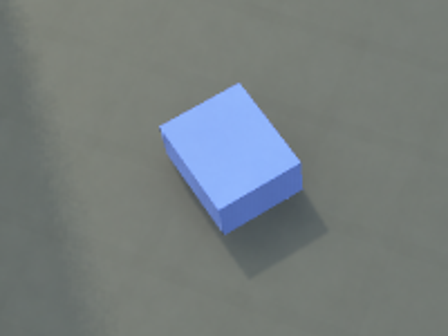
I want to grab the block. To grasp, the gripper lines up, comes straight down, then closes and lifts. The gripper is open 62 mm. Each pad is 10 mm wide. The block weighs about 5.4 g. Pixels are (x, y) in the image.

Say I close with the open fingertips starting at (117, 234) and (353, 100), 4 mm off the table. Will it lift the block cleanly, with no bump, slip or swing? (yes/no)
yes
